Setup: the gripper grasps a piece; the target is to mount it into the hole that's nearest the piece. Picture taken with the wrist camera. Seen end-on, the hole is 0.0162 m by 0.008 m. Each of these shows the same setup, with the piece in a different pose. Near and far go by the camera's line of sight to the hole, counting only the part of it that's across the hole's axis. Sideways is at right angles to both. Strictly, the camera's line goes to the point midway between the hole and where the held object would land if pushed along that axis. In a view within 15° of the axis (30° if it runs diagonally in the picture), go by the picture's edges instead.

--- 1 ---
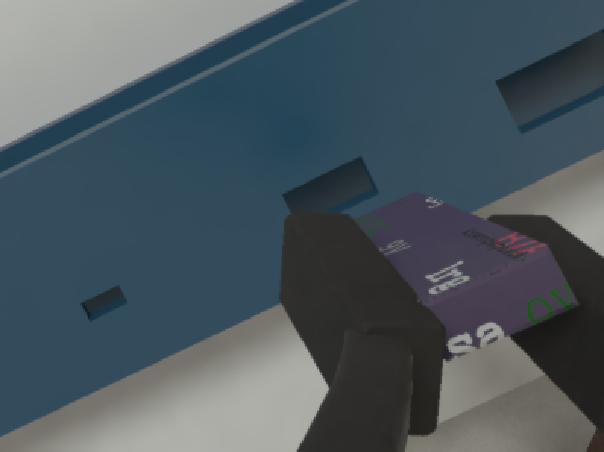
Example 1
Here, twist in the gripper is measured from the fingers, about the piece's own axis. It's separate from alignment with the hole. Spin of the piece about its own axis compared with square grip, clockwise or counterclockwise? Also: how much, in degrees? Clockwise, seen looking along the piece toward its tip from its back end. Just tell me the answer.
counterclockwise, 25.5°
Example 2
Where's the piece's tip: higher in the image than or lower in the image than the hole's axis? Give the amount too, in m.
higher, 0.0014 m
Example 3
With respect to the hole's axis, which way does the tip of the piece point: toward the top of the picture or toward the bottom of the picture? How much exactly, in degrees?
down, 9.6°
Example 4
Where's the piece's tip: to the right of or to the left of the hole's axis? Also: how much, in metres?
right, 0.0011 m
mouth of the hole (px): (330, 193)

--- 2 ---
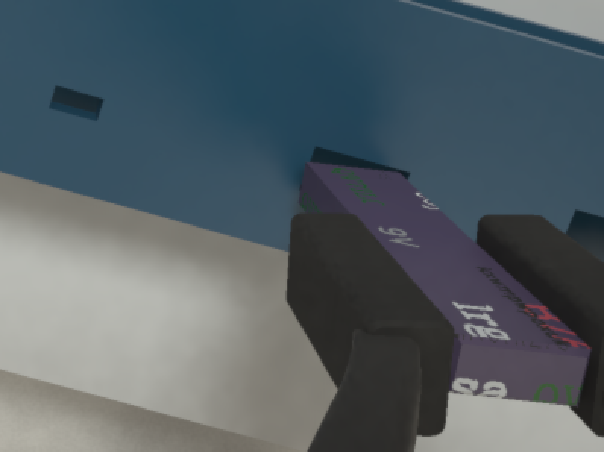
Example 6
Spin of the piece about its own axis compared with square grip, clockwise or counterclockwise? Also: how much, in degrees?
clockwise, 6.4°
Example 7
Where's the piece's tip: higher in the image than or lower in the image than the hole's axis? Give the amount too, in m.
0.0000 m
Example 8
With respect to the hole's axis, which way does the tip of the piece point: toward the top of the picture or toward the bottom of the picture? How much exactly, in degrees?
down, 1.8°
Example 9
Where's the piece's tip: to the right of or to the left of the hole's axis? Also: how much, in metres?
left, 0.0018 m
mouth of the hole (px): (354, 181)

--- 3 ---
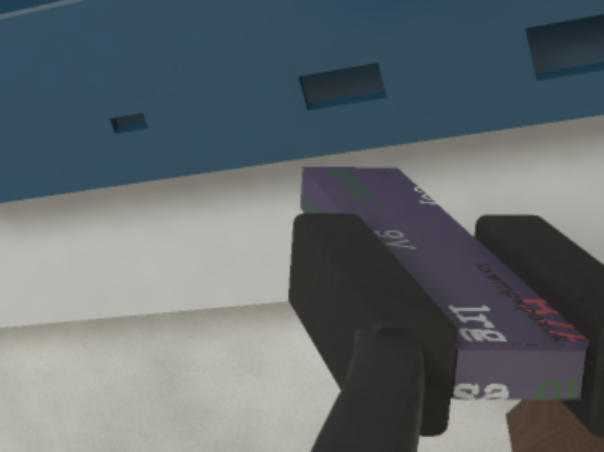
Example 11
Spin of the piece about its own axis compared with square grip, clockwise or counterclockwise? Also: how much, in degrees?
0.0°
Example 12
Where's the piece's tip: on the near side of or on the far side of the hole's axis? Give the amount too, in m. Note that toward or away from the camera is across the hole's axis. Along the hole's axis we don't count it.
near side, 0.0043 m
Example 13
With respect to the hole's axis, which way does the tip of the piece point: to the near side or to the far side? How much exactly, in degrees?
far side, 7.8°
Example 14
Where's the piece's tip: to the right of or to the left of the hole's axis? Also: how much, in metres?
right, 0.0017 m
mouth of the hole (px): (342, 87)

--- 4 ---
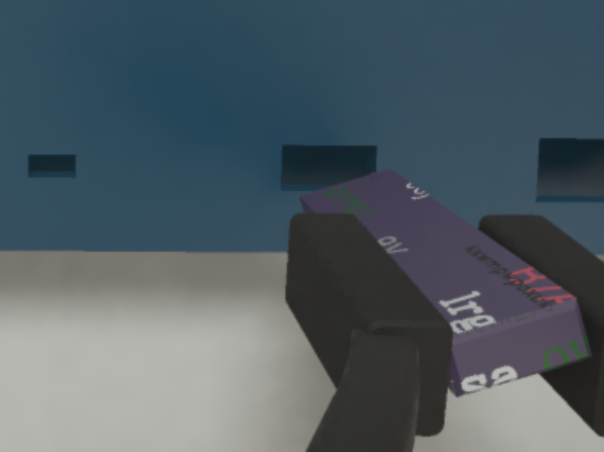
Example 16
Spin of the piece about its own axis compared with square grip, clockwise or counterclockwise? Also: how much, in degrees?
counterclockwise, 18.0°
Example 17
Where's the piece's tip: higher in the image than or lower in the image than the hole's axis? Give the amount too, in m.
lower, 0.0028 m
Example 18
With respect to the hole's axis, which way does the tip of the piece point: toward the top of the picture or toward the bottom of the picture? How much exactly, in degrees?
up, 0.3°
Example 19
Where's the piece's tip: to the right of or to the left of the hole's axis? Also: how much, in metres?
right, 0.0002 m
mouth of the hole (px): (328, 168)

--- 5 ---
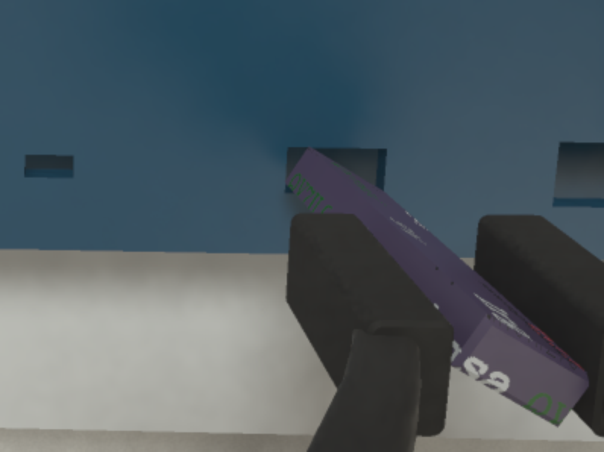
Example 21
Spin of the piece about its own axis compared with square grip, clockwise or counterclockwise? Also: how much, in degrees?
clockwise, 31.0°
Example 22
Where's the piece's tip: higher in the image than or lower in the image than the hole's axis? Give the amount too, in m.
lower, 0.0008 m
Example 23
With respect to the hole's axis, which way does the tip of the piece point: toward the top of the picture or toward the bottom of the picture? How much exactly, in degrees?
up, 0.2°
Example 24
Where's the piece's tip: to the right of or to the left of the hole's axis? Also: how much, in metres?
left, 0.0016 m
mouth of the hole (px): (335, 171)

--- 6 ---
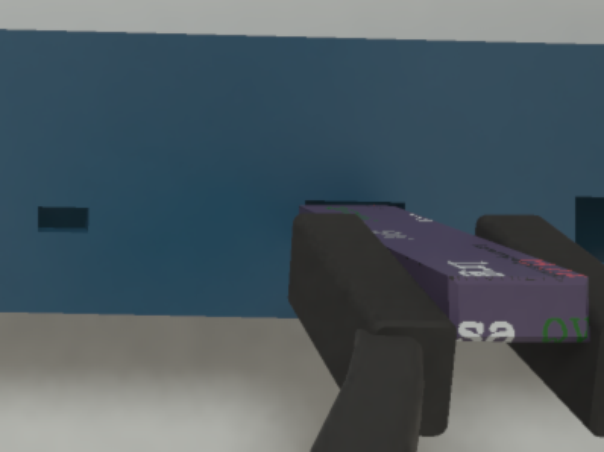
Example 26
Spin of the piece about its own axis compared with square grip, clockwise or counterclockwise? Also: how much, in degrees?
0.0°
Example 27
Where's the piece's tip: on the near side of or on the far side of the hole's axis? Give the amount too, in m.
near side, 0.0016 m
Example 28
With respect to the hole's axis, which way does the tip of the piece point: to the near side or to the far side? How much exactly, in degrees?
0.0°
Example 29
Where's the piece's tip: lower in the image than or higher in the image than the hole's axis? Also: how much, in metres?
lower, 0.0008 m
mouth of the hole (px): (355, 226)
